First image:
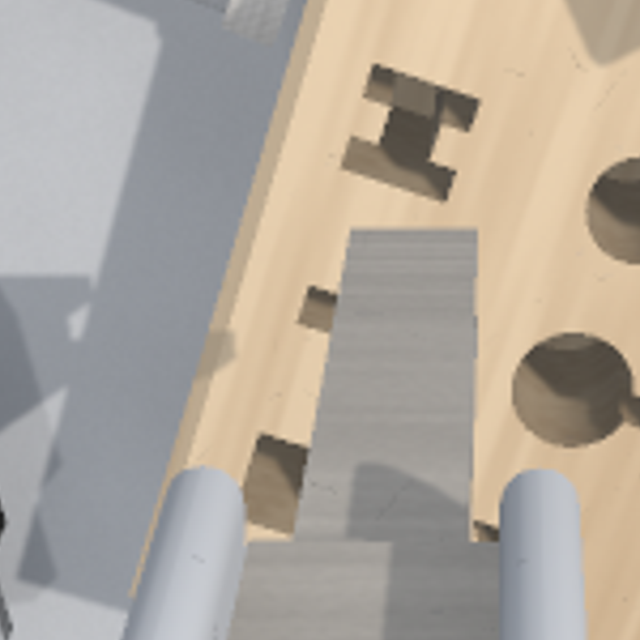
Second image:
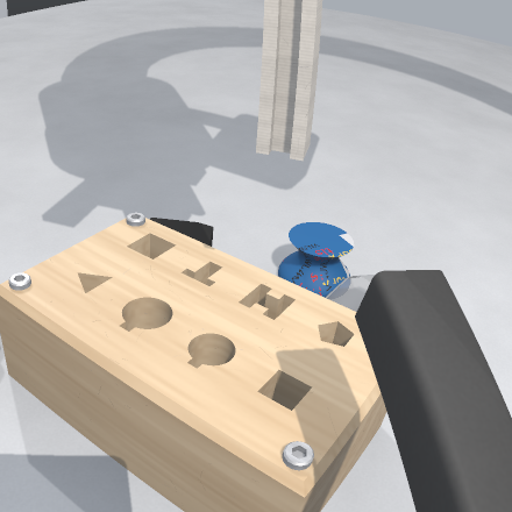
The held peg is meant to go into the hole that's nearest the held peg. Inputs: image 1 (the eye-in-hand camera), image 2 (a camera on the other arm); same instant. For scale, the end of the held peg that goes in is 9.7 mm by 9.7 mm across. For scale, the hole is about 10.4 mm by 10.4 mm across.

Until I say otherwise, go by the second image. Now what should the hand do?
Turn the held peg 19 degrees clockwise, as seen from its tail end. Shift the held peg 1 mm to the right and 2 mm away from the viewer. Then push it straight in.

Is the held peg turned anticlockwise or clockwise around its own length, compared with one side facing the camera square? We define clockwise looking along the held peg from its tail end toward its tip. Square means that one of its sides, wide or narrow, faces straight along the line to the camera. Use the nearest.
Clockwise
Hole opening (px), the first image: [409, 134]
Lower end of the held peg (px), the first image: [414, 289]
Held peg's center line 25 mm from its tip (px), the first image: [401, 414]
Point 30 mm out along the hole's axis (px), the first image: [396, 239]
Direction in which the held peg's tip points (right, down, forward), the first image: [0.02, -0.48, 0.87]
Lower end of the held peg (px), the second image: [283, 148]
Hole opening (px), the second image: [267, 301]
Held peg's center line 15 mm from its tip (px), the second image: [289, 78]
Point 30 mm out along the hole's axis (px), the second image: [282, 190]
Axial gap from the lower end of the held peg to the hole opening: 40 mm
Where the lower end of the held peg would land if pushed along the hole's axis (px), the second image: [263, 304]
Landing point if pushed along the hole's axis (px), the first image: [430, 140]
